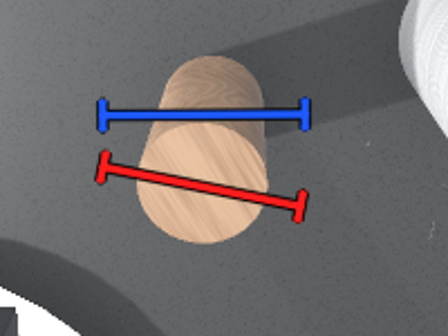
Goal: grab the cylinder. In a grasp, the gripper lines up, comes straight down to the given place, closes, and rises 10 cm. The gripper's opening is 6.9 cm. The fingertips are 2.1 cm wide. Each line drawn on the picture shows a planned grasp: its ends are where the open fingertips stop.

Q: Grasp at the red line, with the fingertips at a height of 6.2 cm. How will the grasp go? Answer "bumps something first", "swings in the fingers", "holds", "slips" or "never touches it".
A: holds
